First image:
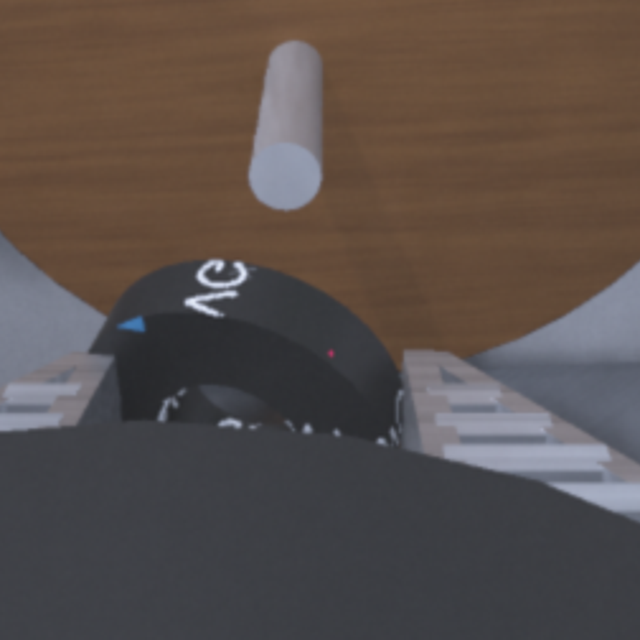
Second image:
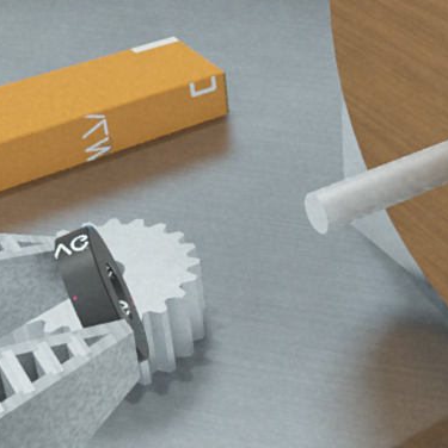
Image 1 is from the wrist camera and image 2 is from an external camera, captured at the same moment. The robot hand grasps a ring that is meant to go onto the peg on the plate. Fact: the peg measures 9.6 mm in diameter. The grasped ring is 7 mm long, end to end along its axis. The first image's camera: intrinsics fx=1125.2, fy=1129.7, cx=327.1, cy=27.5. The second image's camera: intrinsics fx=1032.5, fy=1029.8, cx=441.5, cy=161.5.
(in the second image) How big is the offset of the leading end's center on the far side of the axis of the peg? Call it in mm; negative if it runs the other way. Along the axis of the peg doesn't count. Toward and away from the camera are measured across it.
2.0

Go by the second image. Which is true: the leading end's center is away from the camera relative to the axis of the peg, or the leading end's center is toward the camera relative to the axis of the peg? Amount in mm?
away, 2.0 mm

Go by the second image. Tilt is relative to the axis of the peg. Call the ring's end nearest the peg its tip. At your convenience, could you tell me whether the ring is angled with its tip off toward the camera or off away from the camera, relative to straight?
Toward

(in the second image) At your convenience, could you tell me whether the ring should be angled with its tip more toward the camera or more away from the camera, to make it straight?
Away

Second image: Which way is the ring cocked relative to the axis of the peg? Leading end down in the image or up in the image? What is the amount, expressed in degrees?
up, 2.0°

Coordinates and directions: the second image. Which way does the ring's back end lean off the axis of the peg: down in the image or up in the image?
down
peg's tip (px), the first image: (285, 176)
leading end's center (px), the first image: (252, 377)
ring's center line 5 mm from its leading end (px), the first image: (236, 419)
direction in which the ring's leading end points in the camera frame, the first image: [0.24, -0.50, 0.83]
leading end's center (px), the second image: (119, 291)
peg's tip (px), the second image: (316, 213)
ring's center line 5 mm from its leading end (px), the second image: (95, 301)
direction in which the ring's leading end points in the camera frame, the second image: [0.90, -0.39, 0.19]
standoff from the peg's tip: 45.6 mm
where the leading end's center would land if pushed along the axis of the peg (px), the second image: (312, 215)
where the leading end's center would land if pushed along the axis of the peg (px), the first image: (274, 186)

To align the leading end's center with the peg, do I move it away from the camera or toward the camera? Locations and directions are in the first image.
toward
